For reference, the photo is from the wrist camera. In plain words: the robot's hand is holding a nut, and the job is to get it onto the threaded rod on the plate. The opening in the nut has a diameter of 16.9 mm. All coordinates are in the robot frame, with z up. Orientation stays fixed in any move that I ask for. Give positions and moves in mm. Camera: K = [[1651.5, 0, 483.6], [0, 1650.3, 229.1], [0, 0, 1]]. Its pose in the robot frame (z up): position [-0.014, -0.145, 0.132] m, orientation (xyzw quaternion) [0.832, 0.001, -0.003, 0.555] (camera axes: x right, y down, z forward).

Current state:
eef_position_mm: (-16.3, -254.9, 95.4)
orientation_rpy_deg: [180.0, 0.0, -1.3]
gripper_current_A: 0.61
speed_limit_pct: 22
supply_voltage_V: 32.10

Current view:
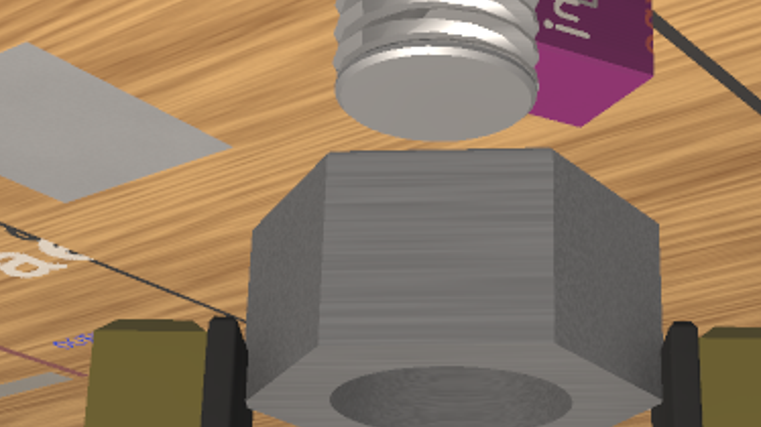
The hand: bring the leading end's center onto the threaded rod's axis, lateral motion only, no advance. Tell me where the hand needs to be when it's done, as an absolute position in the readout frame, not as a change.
(-17.9, -256.2, 95.4)
